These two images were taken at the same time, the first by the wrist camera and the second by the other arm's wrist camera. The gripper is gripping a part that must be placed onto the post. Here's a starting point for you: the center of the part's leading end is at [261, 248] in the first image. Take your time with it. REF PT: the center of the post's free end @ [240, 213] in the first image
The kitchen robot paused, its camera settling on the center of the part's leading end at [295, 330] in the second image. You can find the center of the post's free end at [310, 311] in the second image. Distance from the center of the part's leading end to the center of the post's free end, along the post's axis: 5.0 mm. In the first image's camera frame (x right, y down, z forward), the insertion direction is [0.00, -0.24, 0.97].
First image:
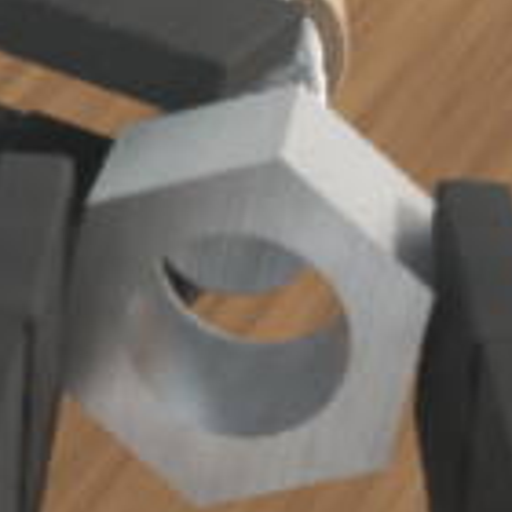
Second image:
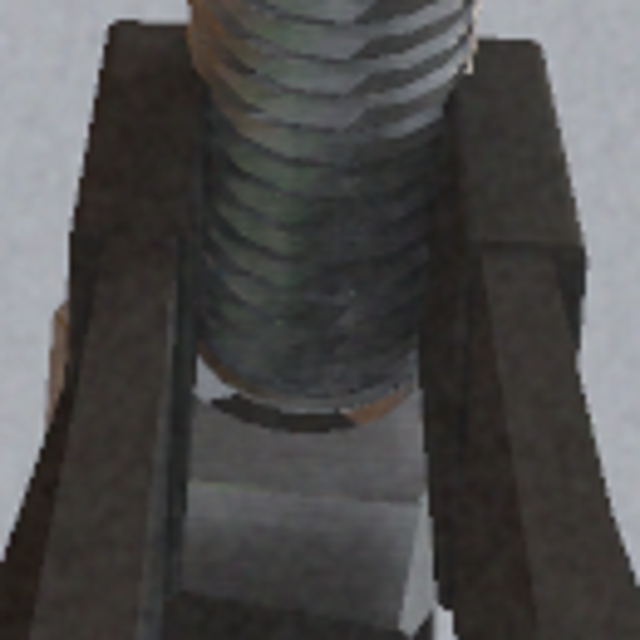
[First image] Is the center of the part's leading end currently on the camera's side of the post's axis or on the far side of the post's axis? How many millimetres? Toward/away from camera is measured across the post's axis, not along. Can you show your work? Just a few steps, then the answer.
The first image: leading end at [261, 248], post at [240, 213]
The second image: leading end at [295, 330], post at [310, 311]
Let g be the gap along the axis, d the offset away from the first image's camera, and s the offset to the right in the first image
s ≈ 2.0 mm
In the first image it looks 3.4 mm out along the axis: 0.43 g + 0.9 d - 0.01 s = 3.4
In the second image it looks 1.5 mm out along the axis: 0.64 g - 0.13 d - 0.76 s = 1.5
Solving: g = 5.0 mm, d = 1.4 mm
=> far side, 1.4 mm

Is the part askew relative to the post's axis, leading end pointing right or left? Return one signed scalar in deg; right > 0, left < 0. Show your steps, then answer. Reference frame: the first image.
Leading end at [261, 248]
10 mm back along its center line: [247, 298]
If it were straight, that would be at [261, 296]
The difference has a component of 13.8 px left
At about 10.62 px/mm, that's 13.8 / 10.62 = 1.3 mm
Its rear end leans asin(1.3 / 10) = 7° that way, so its leading end points right
=> 7

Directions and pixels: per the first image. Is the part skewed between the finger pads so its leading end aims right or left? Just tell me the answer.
right

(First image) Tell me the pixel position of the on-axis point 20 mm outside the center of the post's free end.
[239, 308]

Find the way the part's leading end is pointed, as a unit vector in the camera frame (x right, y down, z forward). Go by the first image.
[0.13, -0.27, 0.96]

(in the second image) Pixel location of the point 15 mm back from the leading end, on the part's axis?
[275, 470]

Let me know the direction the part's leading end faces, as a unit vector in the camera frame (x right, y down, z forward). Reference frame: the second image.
[0.11, -0.87, -0.49]

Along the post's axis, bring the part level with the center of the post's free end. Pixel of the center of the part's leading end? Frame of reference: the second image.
[298, 287]

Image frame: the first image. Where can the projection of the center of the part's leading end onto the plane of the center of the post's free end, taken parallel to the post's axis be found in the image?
[260, 226]

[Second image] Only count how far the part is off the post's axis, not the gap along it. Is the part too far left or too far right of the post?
left

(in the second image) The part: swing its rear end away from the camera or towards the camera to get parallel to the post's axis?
away

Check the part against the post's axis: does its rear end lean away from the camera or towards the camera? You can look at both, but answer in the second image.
towards
